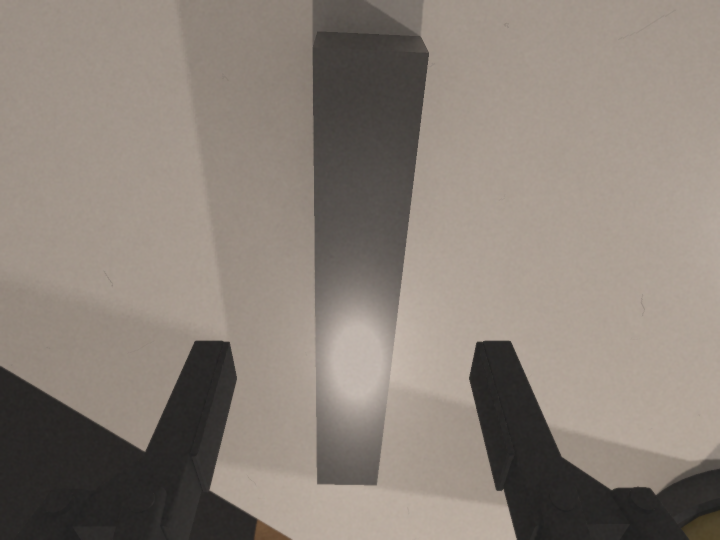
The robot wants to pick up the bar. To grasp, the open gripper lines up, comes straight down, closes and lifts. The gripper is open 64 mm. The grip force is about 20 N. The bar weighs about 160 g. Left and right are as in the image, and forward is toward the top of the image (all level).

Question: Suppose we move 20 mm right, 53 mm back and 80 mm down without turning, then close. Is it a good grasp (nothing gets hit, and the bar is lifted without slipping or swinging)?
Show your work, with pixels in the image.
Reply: Open fingertips: [327, 312] and [466, 312]
Their height above the table: 3 mm
Way in: a finger hits the bar at [325, 352].
Answer: No

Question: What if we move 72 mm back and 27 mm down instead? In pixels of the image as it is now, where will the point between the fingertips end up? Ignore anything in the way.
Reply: [355, 436]

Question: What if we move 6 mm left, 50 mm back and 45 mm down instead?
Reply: [338, 364]
